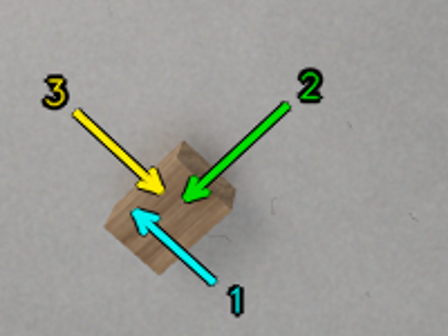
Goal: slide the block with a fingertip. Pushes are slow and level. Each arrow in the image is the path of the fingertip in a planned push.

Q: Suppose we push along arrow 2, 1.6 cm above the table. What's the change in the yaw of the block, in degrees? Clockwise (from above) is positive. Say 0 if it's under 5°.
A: 0
